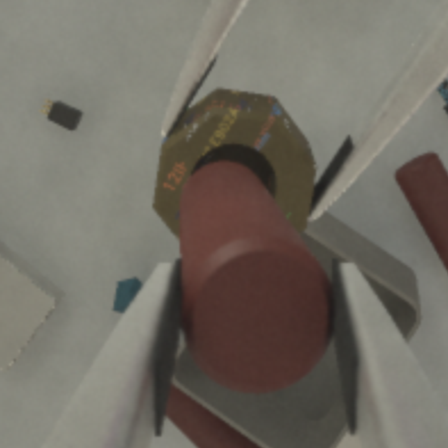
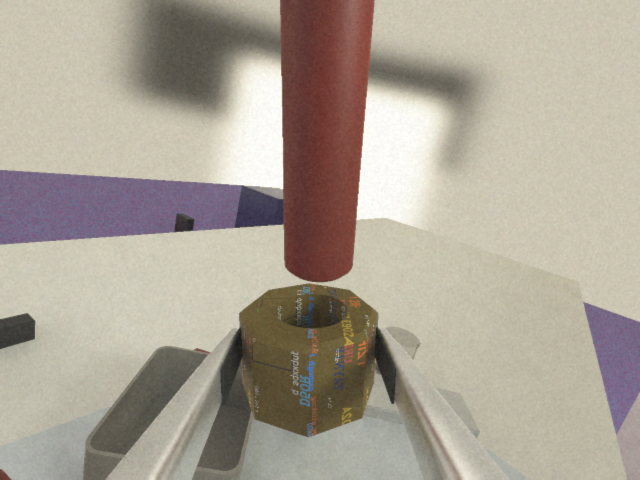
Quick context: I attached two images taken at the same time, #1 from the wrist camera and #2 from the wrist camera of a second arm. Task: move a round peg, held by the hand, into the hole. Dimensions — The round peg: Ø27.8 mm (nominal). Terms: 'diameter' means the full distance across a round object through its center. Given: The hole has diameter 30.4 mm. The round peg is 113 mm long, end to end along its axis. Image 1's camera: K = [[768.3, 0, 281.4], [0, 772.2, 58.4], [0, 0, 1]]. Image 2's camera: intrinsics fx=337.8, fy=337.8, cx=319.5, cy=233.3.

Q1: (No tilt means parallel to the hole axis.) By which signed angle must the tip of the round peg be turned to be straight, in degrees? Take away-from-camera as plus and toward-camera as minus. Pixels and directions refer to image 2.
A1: -10°
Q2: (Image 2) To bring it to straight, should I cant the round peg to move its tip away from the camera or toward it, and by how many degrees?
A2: Tip toward the camera, 10°
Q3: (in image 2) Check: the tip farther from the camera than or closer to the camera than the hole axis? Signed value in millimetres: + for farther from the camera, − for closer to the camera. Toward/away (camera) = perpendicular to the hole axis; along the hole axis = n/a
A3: +1.3
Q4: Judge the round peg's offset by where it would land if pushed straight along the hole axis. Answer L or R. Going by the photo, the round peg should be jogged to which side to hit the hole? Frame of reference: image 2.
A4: L
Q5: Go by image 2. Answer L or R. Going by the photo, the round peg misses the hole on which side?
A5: R
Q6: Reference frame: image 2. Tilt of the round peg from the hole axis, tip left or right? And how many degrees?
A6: 1° left
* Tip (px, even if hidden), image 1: [223, 204]
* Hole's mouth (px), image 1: [233, 186]
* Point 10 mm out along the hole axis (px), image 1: [232, 195]
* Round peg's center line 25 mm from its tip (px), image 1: [228, 219]
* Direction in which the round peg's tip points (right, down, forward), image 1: [-0.13, 0.01, 0.99]
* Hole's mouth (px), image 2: [311, 309]
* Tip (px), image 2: [318, 266]
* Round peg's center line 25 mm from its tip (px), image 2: [320, 209]
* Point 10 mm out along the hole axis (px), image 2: [312, 287]
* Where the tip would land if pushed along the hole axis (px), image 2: [317, 307]
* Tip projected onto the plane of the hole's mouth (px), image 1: [224, 185]
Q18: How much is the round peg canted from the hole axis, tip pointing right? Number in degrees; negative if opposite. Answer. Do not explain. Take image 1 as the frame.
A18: -4
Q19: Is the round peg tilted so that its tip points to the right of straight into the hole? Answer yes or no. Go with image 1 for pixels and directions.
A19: no
